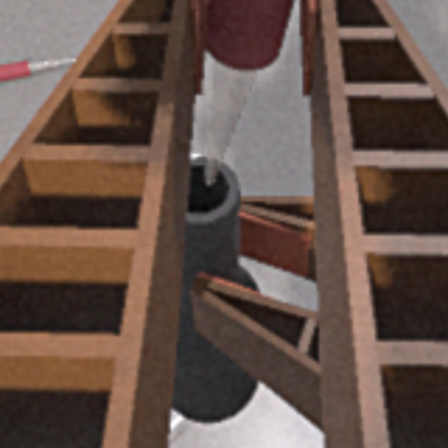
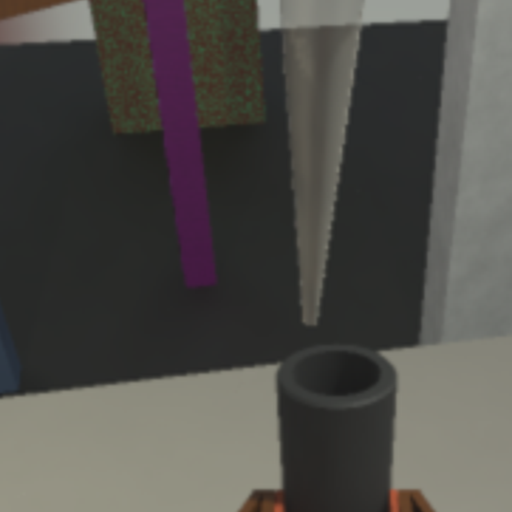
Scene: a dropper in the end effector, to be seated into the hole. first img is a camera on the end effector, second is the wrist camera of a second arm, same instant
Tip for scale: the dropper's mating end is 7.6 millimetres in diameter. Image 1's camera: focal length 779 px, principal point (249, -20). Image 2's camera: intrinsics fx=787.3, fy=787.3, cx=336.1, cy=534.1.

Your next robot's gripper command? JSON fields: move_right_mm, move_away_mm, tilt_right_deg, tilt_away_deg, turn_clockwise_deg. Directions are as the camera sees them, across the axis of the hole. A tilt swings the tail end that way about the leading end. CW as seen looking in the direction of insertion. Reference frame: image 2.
{"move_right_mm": 3.1, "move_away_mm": 3.5, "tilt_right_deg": -3, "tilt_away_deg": 9, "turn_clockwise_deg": 0}
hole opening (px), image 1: (199, 188)
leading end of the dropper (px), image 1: (209, 180)
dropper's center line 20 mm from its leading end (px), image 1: (226, 109)
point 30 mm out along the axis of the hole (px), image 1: (194, 83)
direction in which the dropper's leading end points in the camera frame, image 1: [-0.17, 0.75, 0.64]
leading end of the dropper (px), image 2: (309, 322)
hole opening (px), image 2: (336, 372)
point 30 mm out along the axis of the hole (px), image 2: (336, 108)
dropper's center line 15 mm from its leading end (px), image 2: (314, 195)
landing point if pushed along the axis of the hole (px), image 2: (311, 387)
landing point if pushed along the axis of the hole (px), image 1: (210, 207)
